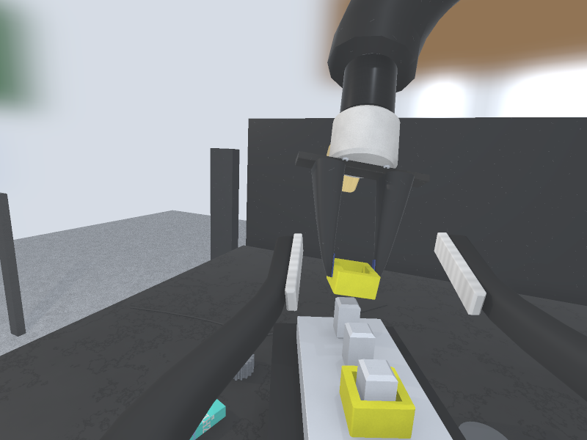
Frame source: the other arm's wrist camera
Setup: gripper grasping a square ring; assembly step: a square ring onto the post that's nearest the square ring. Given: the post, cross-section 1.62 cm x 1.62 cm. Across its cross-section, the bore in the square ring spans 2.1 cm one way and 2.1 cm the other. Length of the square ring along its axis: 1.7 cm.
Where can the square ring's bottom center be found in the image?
(349, 287)
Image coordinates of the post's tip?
(347, 300)
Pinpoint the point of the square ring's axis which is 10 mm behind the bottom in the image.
(352, 275)
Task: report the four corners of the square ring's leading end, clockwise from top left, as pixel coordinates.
(326, 277), (363, 282), (375, 300), (333, 294)
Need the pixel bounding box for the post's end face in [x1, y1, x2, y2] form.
[338, 296, 357, 304]
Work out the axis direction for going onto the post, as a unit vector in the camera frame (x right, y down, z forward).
[-0.05, 0.98, 0.20]
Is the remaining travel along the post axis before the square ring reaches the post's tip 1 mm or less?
No
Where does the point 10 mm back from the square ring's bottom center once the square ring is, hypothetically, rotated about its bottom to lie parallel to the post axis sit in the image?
(350, 275)
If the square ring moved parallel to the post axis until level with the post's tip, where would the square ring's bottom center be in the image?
(348, 300)
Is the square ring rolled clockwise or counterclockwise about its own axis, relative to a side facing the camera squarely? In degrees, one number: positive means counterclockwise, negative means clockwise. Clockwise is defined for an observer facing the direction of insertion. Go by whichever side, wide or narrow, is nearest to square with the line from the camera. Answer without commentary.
+19
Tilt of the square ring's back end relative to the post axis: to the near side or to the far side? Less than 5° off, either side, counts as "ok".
ok
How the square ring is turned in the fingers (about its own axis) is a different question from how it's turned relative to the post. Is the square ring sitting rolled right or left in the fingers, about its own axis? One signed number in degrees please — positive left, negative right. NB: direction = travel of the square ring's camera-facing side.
0
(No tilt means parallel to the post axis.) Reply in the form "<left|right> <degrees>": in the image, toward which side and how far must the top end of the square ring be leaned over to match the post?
left 7
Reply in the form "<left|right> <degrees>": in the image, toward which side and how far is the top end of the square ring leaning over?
right 7
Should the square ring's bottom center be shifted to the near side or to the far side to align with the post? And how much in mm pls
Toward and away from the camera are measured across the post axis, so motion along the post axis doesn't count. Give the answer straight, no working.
0 mm
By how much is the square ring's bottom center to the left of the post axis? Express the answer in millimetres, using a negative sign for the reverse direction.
0
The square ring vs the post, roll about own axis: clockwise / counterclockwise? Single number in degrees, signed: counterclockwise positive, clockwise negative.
+2
